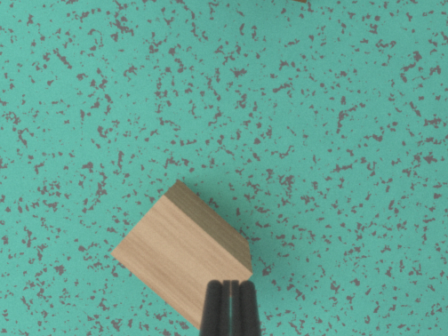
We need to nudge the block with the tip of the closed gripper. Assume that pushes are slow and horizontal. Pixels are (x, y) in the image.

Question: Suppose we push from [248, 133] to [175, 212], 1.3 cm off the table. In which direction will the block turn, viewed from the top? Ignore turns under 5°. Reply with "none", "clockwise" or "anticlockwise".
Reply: anticlockwise
